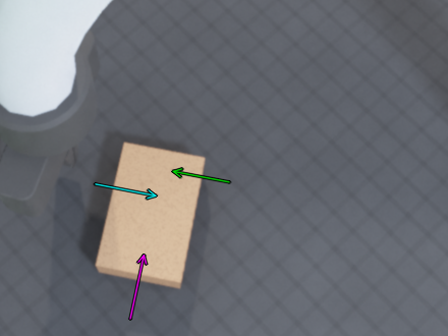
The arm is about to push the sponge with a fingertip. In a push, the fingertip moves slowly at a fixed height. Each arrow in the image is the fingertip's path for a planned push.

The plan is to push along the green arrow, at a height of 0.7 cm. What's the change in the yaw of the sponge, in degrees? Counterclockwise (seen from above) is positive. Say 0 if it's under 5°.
25
